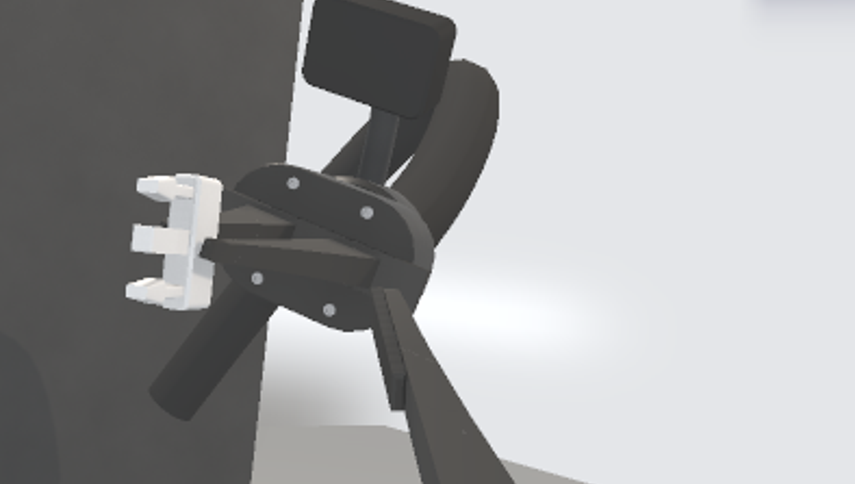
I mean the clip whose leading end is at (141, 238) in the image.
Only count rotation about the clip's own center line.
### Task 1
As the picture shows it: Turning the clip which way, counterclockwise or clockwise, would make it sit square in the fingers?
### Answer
clockwise
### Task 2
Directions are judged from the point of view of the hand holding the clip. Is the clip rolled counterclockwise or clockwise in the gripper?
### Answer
clockwise
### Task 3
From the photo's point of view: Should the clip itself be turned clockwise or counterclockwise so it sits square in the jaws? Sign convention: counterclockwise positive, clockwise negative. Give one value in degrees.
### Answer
-16
